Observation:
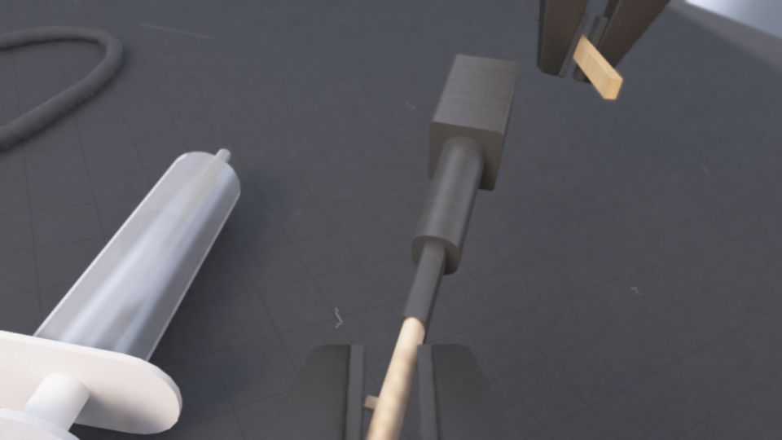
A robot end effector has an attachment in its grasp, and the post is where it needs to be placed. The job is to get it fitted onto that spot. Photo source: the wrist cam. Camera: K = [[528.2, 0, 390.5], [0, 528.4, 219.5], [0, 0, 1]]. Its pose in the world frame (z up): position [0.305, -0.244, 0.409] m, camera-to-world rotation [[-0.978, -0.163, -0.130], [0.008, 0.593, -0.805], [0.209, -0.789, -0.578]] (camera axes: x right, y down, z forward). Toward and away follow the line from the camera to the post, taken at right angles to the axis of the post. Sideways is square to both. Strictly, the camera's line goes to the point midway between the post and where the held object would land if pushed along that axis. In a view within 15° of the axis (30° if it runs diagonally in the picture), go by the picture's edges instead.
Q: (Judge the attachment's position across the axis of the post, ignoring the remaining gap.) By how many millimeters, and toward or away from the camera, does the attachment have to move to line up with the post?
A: 21 mm away from the camera.

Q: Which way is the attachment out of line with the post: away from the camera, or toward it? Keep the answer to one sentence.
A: It is out of line toward the camera.

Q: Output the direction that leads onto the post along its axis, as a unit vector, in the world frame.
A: [0.00, -1.00, 0.02]

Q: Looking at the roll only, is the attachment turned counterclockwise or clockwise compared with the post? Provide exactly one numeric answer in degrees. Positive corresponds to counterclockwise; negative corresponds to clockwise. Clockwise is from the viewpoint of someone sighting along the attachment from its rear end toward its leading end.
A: 5

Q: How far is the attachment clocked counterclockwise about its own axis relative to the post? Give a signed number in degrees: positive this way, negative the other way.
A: 5

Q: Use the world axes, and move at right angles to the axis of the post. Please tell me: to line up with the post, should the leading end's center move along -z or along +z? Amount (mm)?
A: +z, 5 mm

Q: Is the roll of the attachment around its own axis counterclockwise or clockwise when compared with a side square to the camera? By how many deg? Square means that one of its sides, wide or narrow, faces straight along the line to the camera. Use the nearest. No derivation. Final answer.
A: Counterclockwise, 8 degrees

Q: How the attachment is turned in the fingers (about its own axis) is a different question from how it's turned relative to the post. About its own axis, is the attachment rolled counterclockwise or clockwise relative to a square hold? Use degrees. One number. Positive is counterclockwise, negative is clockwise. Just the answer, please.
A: 2

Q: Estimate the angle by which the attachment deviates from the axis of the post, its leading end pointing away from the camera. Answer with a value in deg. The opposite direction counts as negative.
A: -1

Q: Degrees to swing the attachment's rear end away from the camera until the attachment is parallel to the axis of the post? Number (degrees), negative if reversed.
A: -1

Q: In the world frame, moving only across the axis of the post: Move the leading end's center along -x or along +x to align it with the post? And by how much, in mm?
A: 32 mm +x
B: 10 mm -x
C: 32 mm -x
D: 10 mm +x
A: C

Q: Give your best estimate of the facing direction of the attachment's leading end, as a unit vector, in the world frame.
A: [-0.23, -0.93, 0.30]

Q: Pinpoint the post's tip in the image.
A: [613, 89]

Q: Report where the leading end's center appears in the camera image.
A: [483, 88]

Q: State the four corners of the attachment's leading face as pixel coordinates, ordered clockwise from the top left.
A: [454, 53], [520, 61], [509, 121], [450, 112]

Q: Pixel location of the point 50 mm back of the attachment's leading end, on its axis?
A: [435, 253]

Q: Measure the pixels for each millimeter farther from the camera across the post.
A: 3.5

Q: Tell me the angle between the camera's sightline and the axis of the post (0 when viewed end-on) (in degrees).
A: 32 degrees

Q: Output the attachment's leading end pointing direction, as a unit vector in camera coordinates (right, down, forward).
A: [0.28, -0.75, 0.60]

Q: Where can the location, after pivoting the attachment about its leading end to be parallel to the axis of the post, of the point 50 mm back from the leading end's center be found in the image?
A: [526, 214]

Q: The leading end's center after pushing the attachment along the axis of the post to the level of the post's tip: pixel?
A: [481, 82]
